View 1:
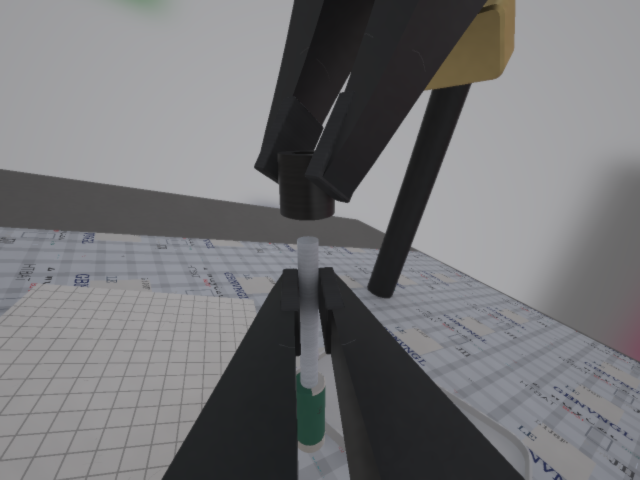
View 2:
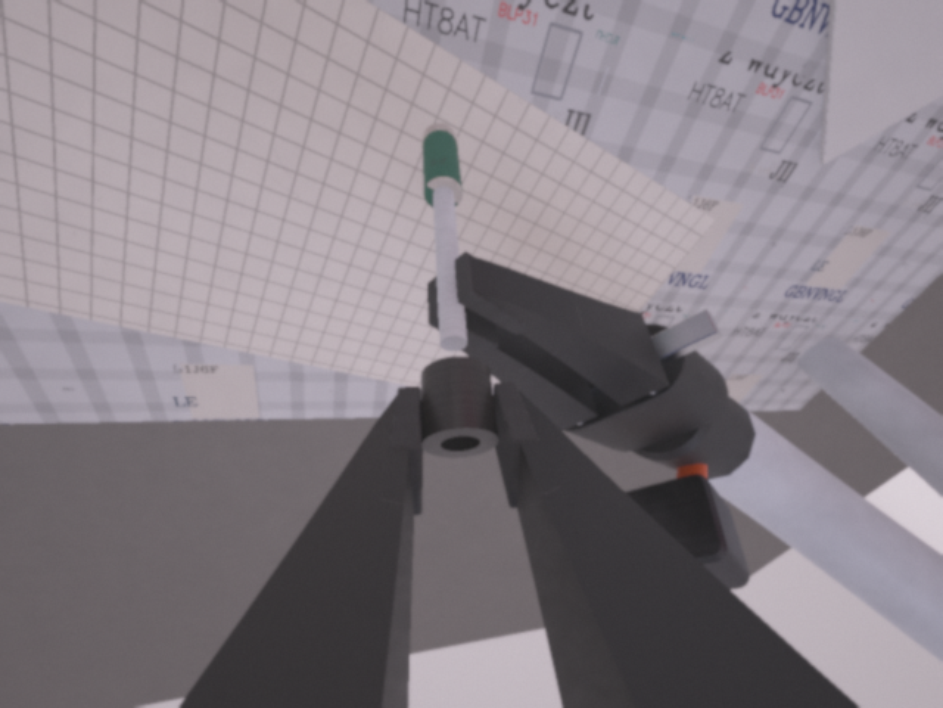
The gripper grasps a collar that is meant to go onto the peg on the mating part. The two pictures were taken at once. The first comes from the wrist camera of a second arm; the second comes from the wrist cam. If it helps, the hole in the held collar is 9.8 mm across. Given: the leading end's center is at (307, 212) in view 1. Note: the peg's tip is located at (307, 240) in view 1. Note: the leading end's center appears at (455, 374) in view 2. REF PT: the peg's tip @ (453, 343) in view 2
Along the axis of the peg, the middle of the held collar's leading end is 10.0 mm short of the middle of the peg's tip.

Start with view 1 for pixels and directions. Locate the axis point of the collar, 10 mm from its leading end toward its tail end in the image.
(307, 183)
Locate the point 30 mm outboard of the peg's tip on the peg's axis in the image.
(306, 151)
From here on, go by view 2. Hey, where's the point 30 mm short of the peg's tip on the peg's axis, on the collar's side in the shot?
(460, 445)
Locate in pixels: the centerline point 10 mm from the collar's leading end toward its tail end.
(458, 408)
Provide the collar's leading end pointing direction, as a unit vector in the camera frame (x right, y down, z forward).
[-0.08, -0.83, 0.55]
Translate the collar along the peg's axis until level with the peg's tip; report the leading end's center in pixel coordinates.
(453, 343)
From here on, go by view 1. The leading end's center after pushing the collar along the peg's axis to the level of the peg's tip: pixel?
(307, 240)
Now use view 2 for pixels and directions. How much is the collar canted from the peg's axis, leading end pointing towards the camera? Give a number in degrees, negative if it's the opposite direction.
0
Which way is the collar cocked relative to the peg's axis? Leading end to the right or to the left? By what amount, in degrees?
0°
